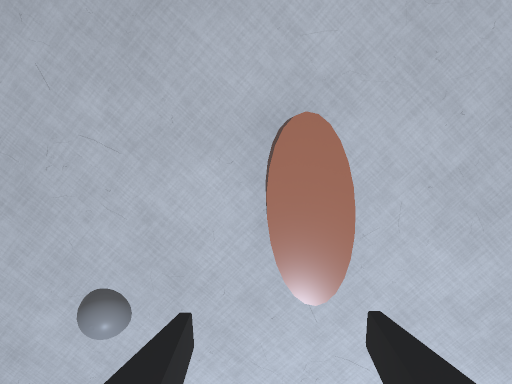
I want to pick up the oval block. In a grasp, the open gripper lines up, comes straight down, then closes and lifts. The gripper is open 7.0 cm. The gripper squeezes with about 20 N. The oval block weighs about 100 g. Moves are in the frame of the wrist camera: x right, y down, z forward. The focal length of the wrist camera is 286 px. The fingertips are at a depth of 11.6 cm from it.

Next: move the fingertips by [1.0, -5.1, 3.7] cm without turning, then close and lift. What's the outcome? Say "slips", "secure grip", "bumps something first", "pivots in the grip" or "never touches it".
secure grip

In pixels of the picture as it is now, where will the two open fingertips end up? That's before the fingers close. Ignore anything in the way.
[227, 200] and [358, 198]

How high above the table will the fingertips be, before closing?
2.0 cm
